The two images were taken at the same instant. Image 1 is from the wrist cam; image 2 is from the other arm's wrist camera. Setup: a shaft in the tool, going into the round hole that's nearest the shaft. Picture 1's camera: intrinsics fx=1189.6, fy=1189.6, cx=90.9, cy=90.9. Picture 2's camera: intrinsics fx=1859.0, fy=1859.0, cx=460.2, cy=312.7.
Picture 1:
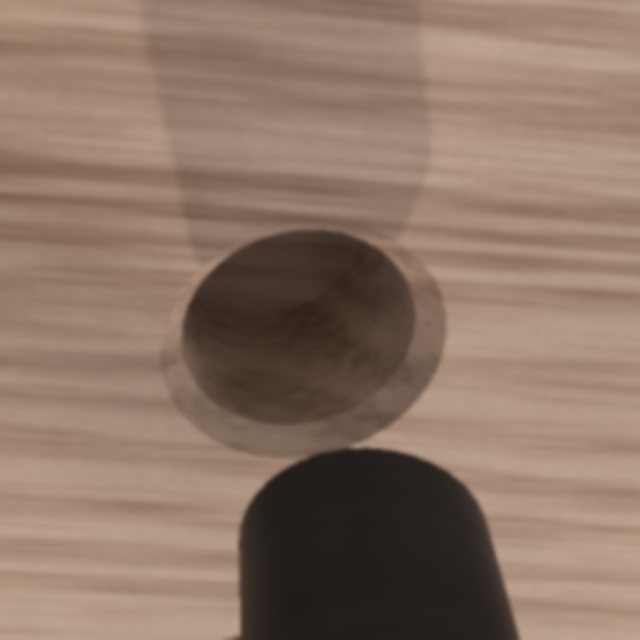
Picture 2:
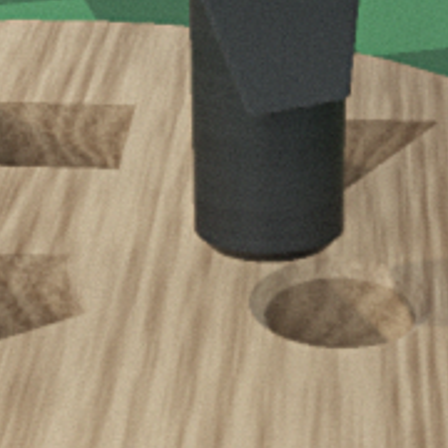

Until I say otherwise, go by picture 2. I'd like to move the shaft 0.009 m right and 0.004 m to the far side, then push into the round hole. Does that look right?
Not yet. Swing the shaft's back end 9° to the near side, pivoting on its leading end. Then make that move, and push it straight in.
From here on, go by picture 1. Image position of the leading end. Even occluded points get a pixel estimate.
[359, 526]
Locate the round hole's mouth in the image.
[303, 345]
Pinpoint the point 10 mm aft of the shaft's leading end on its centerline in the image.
[375, 630]
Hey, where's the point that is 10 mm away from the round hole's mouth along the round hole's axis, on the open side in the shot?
[332, 425]
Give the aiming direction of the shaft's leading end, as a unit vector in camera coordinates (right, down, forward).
[0.09, -0.40, 0.91]
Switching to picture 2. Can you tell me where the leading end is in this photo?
[269, 242]
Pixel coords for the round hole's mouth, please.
[340, 301]
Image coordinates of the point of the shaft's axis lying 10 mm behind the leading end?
[269, 167]
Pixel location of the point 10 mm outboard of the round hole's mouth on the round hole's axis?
[341, 234]
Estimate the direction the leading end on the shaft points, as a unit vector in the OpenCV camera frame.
[-0.03, 0.93, 0.37]
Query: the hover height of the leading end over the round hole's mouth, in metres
0.011
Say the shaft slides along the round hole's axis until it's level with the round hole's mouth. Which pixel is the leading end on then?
[269, 314]
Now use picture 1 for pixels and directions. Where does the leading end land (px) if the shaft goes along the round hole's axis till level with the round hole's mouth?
[327, 434]
